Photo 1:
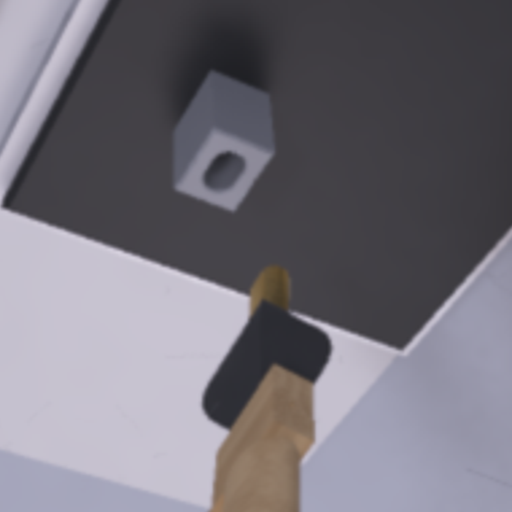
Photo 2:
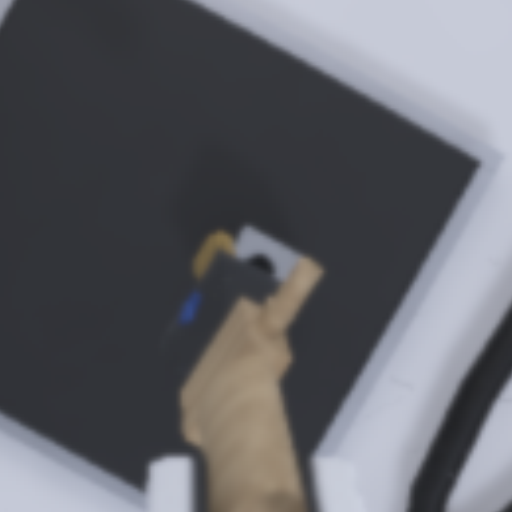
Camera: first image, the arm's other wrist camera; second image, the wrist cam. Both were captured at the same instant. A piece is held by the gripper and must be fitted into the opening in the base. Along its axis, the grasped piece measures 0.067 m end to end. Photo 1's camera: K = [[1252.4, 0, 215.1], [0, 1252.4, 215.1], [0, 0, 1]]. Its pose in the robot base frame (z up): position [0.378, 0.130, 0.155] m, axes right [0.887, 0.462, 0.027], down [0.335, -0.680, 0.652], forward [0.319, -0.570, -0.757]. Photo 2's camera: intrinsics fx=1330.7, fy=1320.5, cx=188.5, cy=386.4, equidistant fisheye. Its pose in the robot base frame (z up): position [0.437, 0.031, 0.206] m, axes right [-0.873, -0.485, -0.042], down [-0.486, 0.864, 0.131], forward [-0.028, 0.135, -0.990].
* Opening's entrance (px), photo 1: [224, 172]
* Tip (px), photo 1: [269, 285]
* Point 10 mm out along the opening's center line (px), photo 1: [226, 221]
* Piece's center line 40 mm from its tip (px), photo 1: [262, 468]
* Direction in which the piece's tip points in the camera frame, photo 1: [0.06, -0.39, 0.92]
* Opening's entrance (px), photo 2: [254, 278]
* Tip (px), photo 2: [214, 254]
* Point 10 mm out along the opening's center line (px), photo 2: [254, 282]
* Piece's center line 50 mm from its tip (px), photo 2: [243, 441]
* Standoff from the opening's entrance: 18 mm
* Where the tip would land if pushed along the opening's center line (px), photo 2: [217, 250]
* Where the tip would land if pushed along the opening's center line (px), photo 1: [261, 193]

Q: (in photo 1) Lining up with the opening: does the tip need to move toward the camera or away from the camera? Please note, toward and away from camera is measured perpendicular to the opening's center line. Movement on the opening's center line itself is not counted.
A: Toward

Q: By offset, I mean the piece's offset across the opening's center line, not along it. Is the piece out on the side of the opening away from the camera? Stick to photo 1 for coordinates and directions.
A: Yes

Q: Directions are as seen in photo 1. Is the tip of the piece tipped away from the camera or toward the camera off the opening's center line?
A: Away

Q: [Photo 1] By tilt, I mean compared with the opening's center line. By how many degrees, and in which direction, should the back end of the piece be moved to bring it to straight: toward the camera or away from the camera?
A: 18°, away from the camera

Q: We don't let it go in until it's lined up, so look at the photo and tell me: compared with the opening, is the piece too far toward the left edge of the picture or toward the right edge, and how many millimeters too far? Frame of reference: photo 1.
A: Toward the right edge, 5 mm

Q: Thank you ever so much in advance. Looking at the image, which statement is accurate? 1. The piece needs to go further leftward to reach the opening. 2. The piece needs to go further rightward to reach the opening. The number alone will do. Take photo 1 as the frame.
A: 1
